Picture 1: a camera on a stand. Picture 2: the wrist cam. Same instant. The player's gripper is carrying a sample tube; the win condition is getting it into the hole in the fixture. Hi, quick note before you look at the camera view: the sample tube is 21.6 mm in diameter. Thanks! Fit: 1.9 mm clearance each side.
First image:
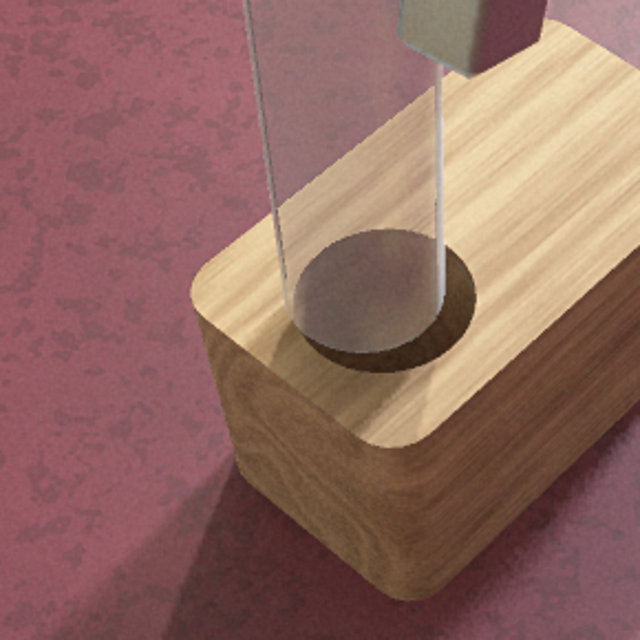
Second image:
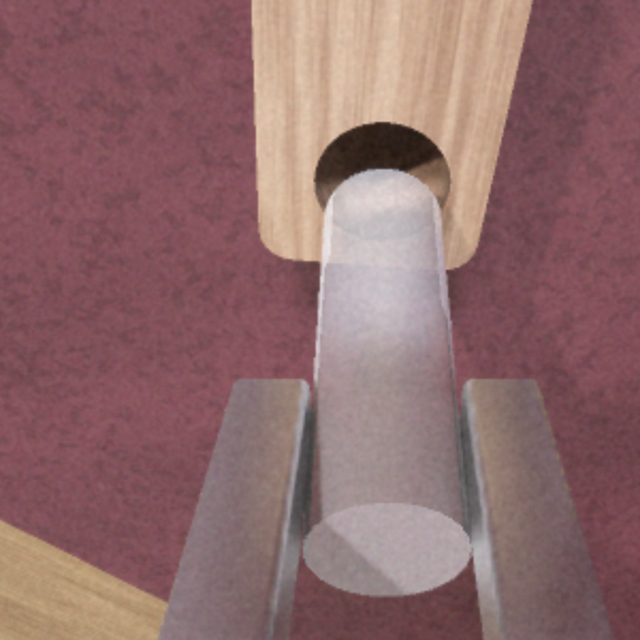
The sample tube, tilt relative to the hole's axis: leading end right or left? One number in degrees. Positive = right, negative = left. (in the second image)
0
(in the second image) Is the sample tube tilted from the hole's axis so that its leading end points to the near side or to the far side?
far side
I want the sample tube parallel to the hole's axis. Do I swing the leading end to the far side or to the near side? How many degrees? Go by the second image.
near side, 3°
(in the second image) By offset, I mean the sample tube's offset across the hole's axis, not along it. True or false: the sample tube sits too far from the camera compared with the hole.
True
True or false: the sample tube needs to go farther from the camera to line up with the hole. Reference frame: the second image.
False
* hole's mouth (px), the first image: (384, 298)
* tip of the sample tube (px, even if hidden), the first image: (364, 294)
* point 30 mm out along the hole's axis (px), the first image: (367, 143)
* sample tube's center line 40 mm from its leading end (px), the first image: (347, 62)
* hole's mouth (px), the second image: (382, 185)
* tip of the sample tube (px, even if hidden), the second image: (382, 218)
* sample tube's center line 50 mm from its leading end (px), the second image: (385, 417)
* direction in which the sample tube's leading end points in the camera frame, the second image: [-0.01, -0.76, 0.65]
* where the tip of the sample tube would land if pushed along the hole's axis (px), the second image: (382, 203)
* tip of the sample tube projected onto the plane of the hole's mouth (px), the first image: (367, 316)
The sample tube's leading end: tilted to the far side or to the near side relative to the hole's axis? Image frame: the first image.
near side
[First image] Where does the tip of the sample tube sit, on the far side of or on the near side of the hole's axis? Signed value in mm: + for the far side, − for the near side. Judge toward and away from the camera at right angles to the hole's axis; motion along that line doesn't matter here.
-2.8
